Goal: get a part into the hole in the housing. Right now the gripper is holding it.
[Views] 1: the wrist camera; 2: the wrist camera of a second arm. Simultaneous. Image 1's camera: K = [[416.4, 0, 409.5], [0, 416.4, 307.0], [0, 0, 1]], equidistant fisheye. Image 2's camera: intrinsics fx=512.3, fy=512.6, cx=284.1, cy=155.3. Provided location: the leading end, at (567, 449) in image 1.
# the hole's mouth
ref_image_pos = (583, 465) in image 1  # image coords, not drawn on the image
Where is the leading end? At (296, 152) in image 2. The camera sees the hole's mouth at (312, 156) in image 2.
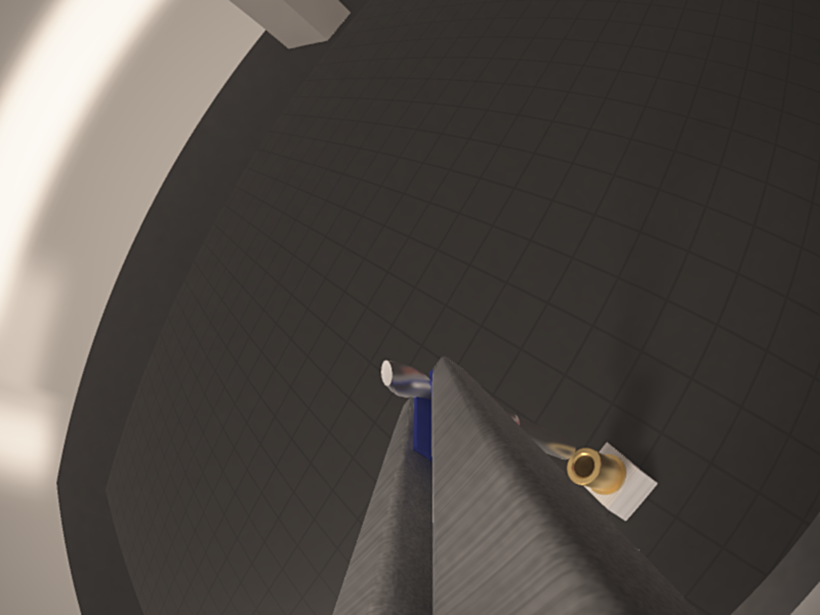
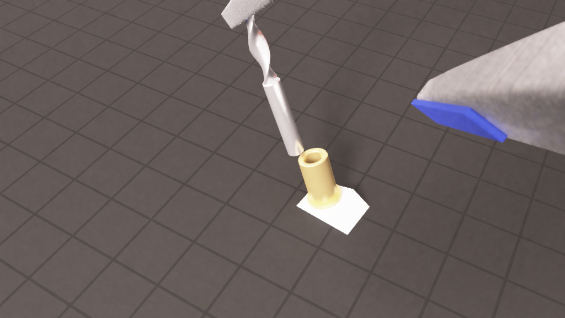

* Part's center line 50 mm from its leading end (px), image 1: (507, 425)
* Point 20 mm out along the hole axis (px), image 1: (564, 458)
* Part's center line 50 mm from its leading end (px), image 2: (270, 79)
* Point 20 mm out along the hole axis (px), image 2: (304, 128)
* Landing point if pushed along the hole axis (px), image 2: (296, 152)
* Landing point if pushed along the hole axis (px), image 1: (567, 449)

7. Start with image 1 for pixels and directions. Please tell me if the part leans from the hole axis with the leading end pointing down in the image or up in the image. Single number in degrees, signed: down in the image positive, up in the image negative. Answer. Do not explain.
-1

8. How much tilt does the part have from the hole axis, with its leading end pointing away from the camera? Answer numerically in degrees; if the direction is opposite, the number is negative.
-1

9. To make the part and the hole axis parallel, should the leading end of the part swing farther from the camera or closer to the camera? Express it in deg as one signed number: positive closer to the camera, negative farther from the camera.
-1

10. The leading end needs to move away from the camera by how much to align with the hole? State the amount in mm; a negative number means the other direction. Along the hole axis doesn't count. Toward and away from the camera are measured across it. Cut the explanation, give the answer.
-11.5

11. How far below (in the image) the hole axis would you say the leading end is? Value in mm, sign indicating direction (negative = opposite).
-4.2

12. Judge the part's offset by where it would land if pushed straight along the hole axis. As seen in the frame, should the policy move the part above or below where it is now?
Below
